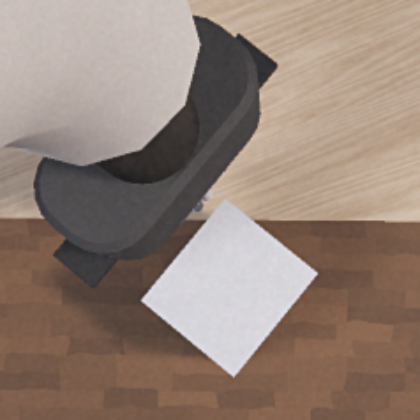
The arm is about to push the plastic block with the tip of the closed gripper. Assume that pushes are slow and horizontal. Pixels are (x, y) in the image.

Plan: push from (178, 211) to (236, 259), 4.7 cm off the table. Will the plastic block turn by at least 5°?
Yes
